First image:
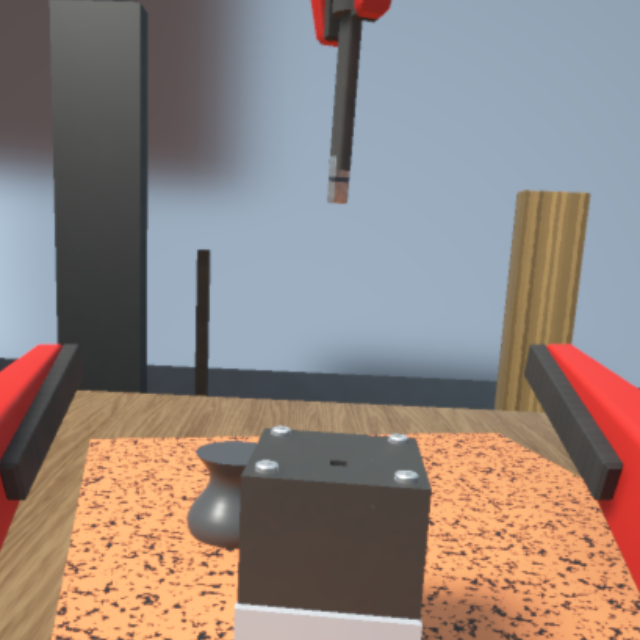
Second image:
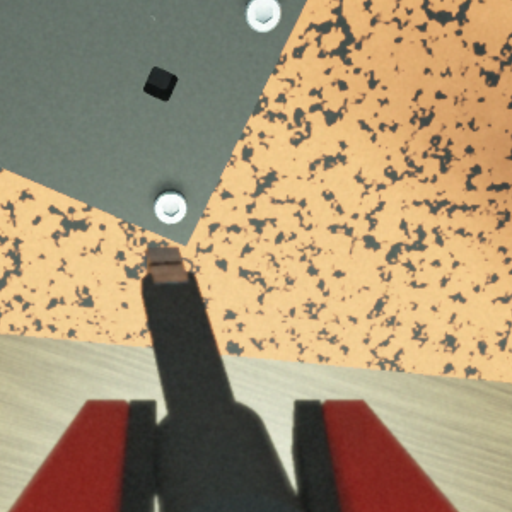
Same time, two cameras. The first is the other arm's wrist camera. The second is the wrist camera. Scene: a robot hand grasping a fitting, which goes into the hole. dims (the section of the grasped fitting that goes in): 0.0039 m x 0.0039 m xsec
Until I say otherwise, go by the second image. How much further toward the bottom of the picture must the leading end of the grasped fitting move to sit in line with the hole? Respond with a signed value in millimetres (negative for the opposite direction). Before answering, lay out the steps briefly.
Tip at (161, 261), hole at (160, 84)
Gap along the axis ≈ 63.6 mm
Pushed straight in, it lands at (147, 107)
Its miss has a component of 22.8 px toward the bottom of the picture
Scale that way ≈ 6.45 px/mm
Offset = 22.8 / 6.45 = 3.5 mm
Answer: -3.5

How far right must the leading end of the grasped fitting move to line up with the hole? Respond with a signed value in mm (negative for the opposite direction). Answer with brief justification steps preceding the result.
Tip at (161, 261), hole at (160, 84)
Gap along the axis ≈ 63.6 mm
Pushed straight in, it lands at (147, 107)
Its miss has a component of 13.2 px left
Scale that way ≈ 6.38 px/mm
Offset = 13.2 / 6.38 = 2.1 mm
Answer: +2.1

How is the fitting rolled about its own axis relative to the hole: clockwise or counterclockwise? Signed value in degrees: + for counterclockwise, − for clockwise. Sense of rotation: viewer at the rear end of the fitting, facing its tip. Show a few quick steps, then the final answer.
Across its tip, its midline runs from (147, 262) to (176, 260)
Matched to the hole, that would run from (148, 255) to (175, 266)
So it's rolled about 25° counterclockwise
Answer: +25

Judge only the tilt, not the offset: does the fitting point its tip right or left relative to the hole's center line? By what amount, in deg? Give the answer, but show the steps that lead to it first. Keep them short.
Tip at (161, 261)
30 mm back along its center line: (194, 383)
If it were straight, that would be at (173, 383)
The difference has a component of 21.6 px right
At about 10.64 px/mm, that's 21.6 / 10.64 = 2.0 mm
Its rear end leans asin(2.0 / 30) = 4° that way, so its tip points left
Answer: Left, 4 degrees
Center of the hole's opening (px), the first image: (338, 463)
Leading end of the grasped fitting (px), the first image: (337, 203)
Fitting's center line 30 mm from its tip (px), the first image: (347, 65)
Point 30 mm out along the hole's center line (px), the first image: (345, 345)
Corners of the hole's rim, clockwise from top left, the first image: (330, 460), (347, 461), (347, 466), (329, 465)
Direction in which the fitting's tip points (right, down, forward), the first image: [-0.06, 0.96, 0.27]
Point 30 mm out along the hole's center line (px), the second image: (168, 141)
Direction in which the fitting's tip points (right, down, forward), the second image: [-0.12, -0.53, 0.84]
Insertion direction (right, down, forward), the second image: [-0.05, -0.53, 0.85]
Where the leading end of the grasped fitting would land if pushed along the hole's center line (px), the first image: (322, 461)
